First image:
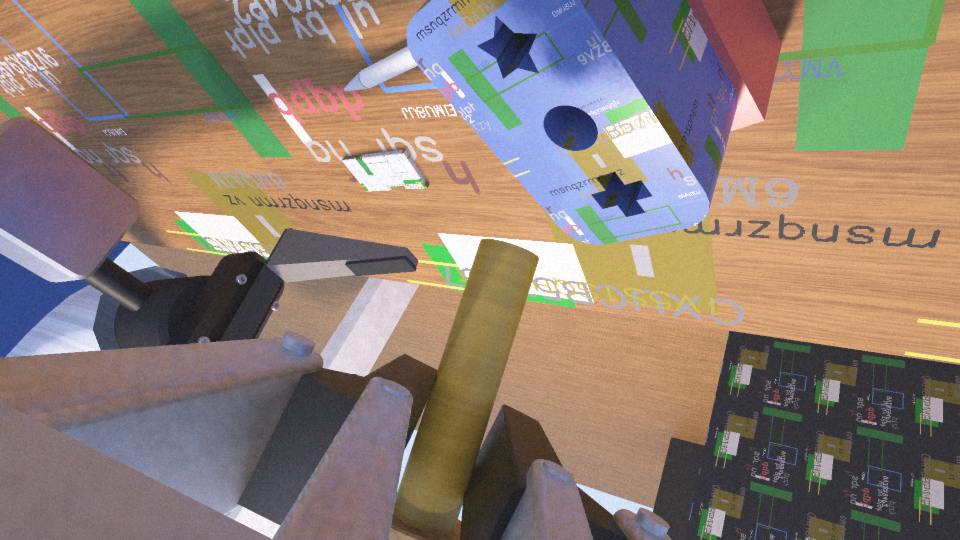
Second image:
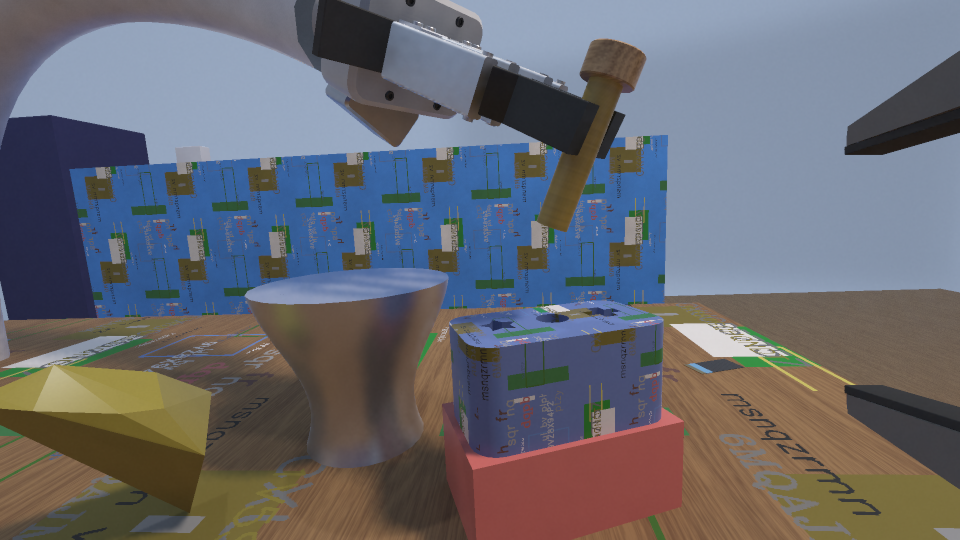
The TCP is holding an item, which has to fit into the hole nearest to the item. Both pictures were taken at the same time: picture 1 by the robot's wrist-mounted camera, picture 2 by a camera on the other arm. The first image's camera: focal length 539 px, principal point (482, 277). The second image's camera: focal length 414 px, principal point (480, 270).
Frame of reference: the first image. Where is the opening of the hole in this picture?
(570, 129)
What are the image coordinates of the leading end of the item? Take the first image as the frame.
(509, 249)
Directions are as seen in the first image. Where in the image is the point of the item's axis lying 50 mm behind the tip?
(437, 473)
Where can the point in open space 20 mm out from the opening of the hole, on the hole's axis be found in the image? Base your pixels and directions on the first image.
(543, 183)
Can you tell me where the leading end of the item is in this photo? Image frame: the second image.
(551, 226)
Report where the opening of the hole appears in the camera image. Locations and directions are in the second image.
(552, 318)
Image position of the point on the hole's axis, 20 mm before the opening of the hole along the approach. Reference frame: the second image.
(551, 273)
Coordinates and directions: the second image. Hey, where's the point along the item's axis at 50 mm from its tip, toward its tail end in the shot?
(596, 107)
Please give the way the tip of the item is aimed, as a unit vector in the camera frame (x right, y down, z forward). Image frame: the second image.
[-0.31, 0.92, 0.25]
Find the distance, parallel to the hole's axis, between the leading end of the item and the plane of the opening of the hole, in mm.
40.6 mm
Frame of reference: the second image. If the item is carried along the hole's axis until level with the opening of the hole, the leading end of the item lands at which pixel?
(553, 318)
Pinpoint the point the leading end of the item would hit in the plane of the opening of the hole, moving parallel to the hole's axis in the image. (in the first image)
(568, 130)
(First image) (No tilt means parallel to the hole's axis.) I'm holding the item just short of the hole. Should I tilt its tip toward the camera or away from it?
Away from the camera.
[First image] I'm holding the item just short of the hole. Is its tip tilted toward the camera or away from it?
Toward the camera.
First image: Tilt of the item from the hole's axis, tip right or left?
Left
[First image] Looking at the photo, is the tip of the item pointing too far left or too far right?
It's pointing too far left.
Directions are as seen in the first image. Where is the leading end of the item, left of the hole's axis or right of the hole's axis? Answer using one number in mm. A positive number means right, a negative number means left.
-0.3
